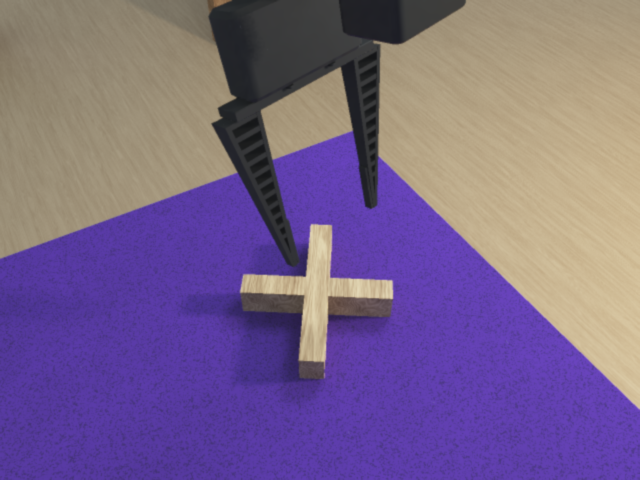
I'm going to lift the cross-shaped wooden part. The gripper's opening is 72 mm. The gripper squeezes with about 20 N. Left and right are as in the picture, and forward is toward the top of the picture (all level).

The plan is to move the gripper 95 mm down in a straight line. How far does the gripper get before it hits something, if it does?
About 83 mm
